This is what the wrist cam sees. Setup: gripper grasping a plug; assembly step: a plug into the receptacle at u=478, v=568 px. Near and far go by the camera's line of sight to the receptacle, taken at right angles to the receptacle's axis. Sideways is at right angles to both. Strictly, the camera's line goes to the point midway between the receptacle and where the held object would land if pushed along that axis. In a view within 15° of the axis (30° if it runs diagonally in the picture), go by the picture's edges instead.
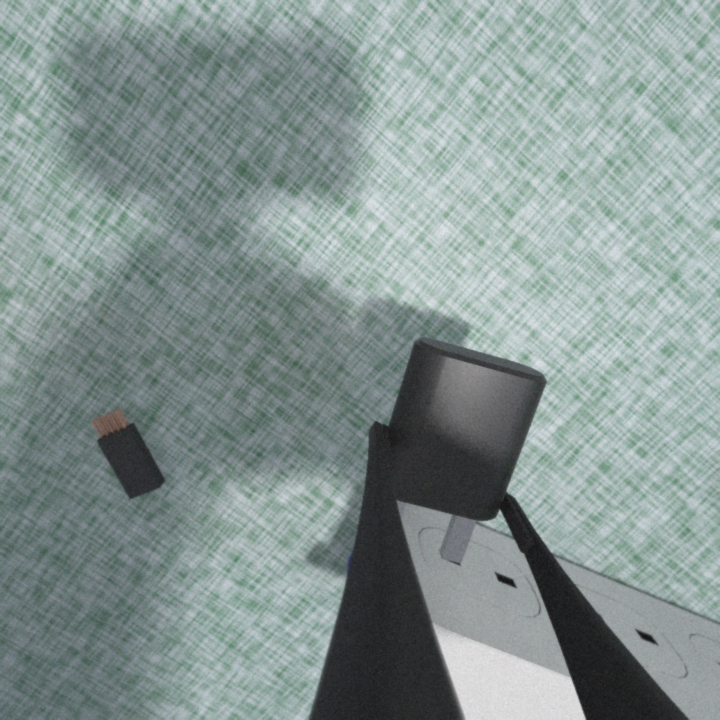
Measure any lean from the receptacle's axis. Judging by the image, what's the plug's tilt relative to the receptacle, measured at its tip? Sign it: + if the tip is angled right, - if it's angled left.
8°
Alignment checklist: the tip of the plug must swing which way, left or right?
left
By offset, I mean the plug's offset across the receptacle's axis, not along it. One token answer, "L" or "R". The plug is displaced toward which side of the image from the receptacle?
L
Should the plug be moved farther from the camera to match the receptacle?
Yes
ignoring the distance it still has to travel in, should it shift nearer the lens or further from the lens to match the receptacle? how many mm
further from the lens, 30 mm
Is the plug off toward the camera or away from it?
toward
